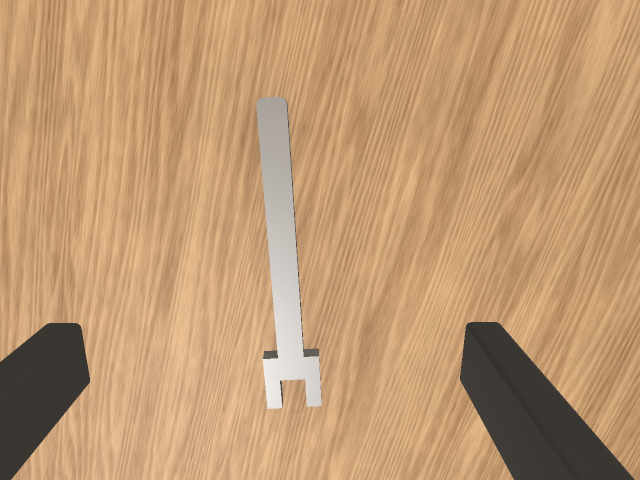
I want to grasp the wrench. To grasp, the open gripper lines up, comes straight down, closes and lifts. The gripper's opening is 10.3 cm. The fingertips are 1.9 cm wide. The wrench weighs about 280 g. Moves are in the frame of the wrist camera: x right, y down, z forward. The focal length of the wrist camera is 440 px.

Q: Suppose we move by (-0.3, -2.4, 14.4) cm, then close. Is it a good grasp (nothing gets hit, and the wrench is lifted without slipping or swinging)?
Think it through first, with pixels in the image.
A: Open fingertips: (209, 251) and (380, 251)
Their height above the table: 0.6 cm
Way in: clear.
The fingers overlap it by 0.4 cm from their tips.
Width at the pads: 1.5 cm
Once gripped, the pads press on it head-on.
Weight: about 280 g
Center of mass: (285, 280), 1.9 cm horizontally from the middle of where it's gripped
The pads can hold that.
Answer: Yes
